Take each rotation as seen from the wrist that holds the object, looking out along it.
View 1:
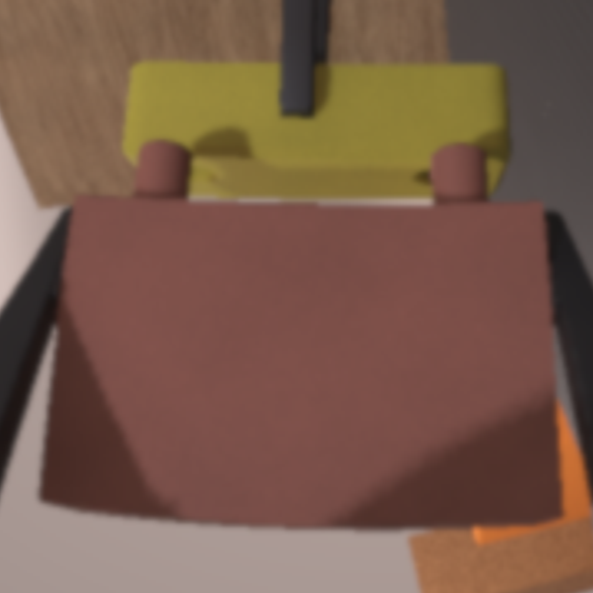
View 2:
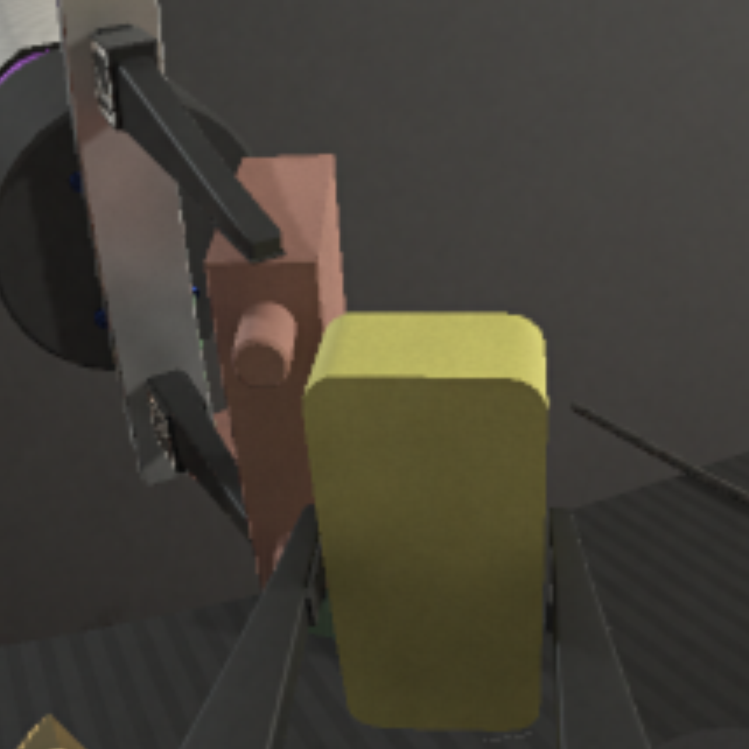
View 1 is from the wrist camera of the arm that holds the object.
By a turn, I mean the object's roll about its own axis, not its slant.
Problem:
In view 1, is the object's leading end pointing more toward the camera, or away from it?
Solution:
away
